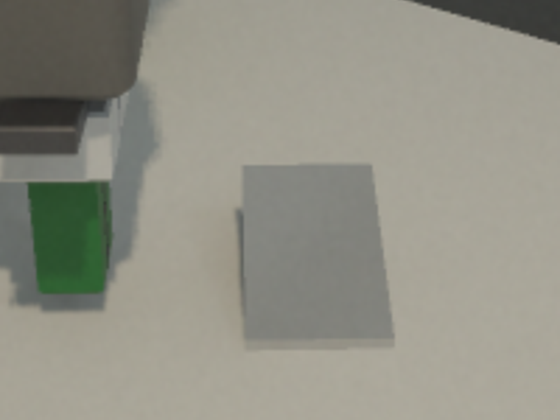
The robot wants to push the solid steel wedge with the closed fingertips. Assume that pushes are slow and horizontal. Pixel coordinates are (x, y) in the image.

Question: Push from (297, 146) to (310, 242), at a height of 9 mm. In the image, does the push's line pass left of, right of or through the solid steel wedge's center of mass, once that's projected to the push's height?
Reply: Through it

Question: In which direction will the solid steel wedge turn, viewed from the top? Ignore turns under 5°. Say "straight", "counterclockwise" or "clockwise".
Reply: straight
